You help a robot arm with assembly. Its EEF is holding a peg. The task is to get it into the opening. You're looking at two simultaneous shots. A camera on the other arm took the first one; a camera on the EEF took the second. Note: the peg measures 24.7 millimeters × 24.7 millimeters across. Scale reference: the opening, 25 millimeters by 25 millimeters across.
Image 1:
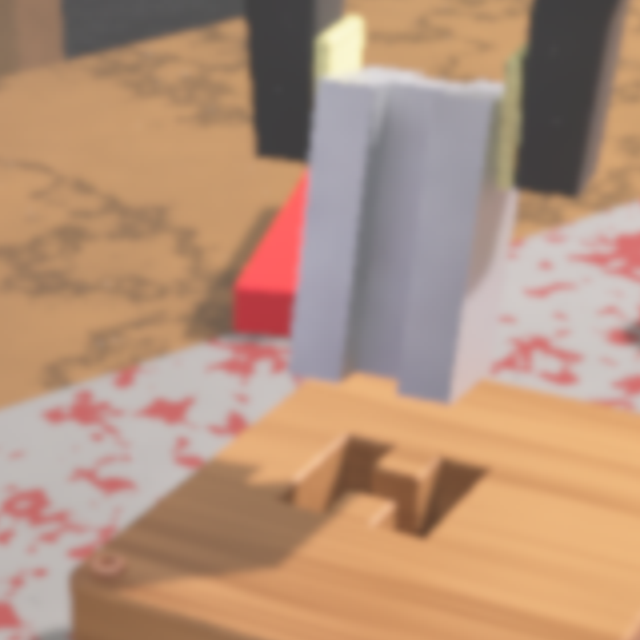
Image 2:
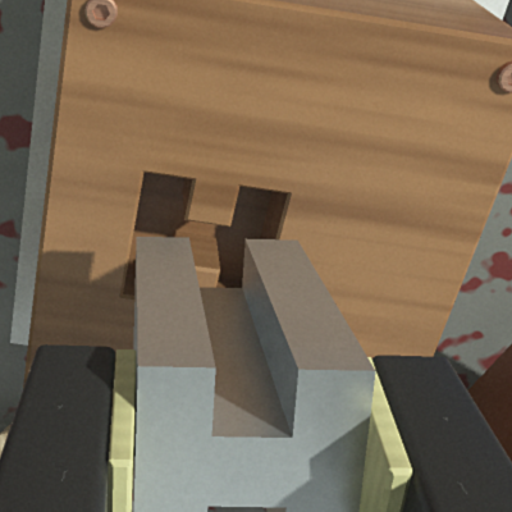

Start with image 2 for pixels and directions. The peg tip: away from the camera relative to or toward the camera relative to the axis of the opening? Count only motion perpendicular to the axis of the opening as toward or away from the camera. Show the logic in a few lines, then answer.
Image 2: tip at [213, 313], opening at [202, 246]
Image 1: tip at [392, 372], opening at [383, 483]
Let g be the gap along the axis, d the offset away from image 2's camera, and s the offset to the right in image 2
s ≈ 0.6 mm
In image 2 it looks 10.4 mm out along the axis: 0.51 g + 0.86 d = 10.4
In image 1 it looks 16.8 mm out along the axis: 0.88 g - 0.47 d - 0.07 s = 16.8
Solving: g = 19.4 mm, d = 0.6 mm
=> Away
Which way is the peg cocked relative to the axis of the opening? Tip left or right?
Left
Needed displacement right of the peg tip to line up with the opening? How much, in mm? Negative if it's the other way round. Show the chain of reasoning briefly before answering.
Tip at [213, 313], opening at [202, 246]
Gap along the axis ≈ 19.5 mm
Pushed straight in, it lands at [206, 249]
Its miss has a component of 3.6 px right
Scale that way ≈ 5.65 px/mm
Offset = 3.6 / 5.65 = 0.6 mm
=> -0.6
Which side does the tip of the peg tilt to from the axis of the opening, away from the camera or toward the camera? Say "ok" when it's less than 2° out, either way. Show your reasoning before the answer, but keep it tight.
Tip at [213, 313]
30 mm back along its center line: [235, 412]
If it were straight, that would be at [227, 451]
The difference has a component of 35.4 px toward the camera
At about 6.17 px/mm, that's 35.4 / 6.17 = 5.7 mm
Its back end leans asin(5.7 / 30) = 11° that way, so its tip points away from the camera
=> Away
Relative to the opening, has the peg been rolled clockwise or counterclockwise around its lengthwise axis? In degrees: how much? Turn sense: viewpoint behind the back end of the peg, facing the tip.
7° counterclockwise
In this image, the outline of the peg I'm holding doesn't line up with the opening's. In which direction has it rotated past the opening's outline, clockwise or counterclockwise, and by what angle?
Counterclockwise, 7°.
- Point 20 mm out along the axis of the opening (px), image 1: [388, 367]
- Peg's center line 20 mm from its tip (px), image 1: [409, 240]
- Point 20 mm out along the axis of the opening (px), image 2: [208, 311]
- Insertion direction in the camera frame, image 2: [0.01, -0.46, 0.89]
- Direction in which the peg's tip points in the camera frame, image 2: [-0.01, -0.28, 0.96]
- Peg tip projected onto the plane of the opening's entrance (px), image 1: [386, 485]
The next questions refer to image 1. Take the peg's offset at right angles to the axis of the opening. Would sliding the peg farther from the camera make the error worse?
No
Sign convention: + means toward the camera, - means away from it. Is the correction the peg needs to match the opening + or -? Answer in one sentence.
The correction is -.
